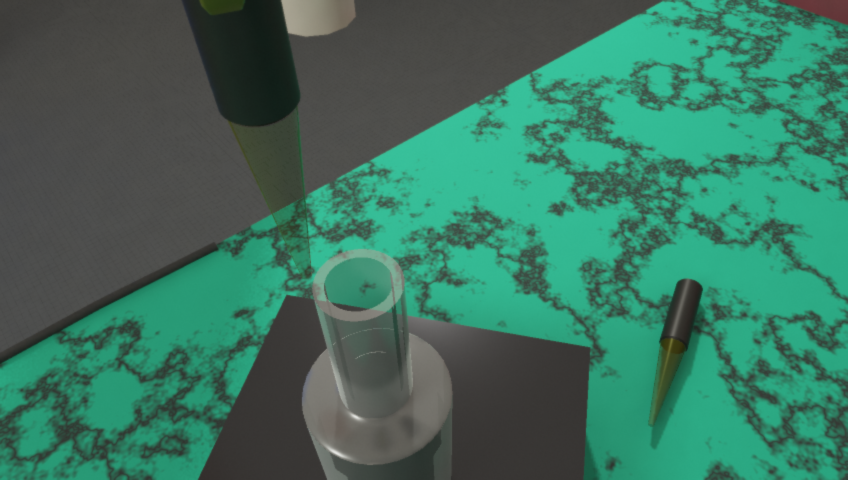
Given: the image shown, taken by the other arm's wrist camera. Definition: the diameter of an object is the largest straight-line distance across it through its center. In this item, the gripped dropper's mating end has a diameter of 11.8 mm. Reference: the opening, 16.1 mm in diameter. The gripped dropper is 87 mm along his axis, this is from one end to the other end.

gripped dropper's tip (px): [306, 275]
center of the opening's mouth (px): [358, 283]
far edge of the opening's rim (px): [352, 258]
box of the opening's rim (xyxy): [323, 257, 392, 311]
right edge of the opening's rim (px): [392, 275]
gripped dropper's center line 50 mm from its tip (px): [254, 81]
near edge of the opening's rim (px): [365, 310]
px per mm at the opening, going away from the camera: 3.3
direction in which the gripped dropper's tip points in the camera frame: [0.02, 0.65, 0.76]
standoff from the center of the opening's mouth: 7.6 mm
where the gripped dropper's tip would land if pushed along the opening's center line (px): [312, 296]
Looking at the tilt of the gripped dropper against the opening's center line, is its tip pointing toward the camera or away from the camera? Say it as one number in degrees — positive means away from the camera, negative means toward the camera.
2
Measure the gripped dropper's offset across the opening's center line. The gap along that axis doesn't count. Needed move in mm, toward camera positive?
-0.7 mm
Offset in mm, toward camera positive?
0.7 mm
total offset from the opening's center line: 10.9 mm
